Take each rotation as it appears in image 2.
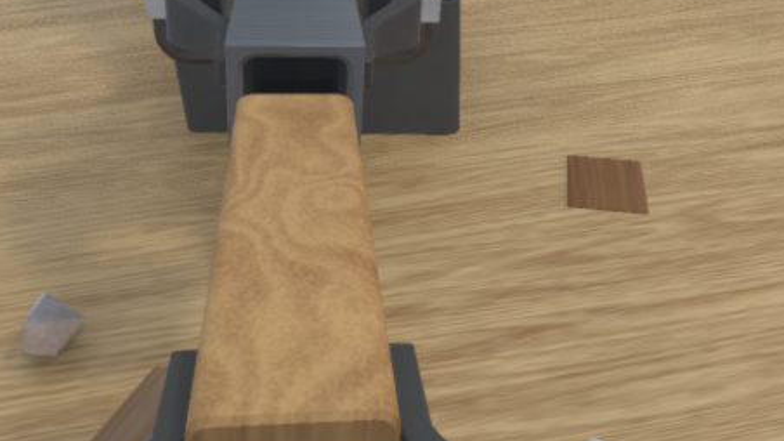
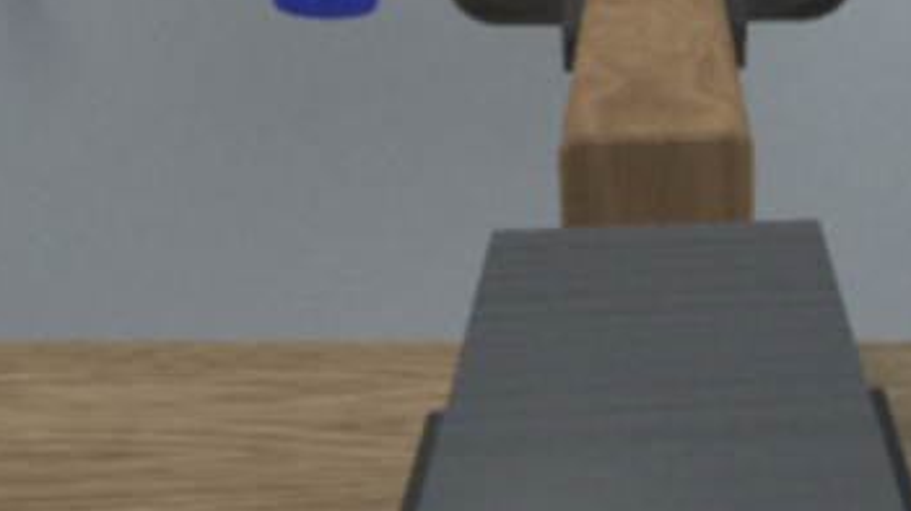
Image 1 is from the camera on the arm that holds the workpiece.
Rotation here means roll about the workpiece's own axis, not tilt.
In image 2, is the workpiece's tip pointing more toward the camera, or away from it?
Toward
